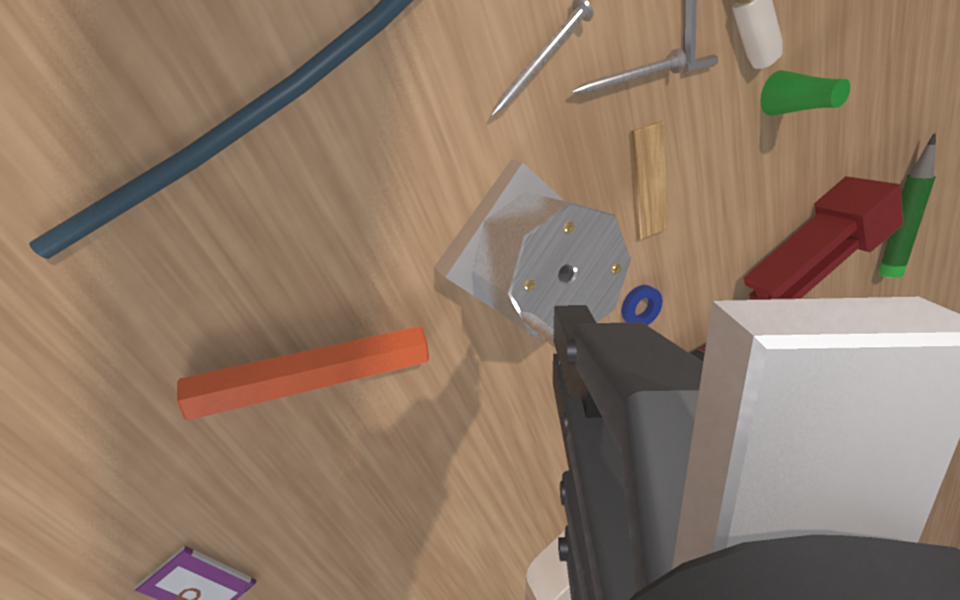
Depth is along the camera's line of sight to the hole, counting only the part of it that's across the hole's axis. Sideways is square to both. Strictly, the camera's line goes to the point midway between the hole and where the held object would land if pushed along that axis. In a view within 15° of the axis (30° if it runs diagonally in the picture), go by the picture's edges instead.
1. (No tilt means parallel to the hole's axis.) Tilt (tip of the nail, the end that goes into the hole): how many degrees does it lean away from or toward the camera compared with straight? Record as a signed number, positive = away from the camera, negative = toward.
3°

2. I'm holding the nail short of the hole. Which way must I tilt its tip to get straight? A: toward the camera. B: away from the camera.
A

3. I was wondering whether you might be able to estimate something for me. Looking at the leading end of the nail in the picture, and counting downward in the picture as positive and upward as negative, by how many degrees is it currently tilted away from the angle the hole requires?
-2°

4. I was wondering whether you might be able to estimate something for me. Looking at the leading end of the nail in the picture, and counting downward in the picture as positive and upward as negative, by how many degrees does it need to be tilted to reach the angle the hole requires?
+2°

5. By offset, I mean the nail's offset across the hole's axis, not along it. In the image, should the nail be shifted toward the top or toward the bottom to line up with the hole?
Toward the top

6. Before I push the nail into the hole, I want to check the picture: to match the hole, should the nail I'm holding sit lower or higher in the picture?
higher

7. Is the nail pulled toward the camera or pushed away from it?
pulled

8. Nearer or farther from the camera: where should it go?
farther
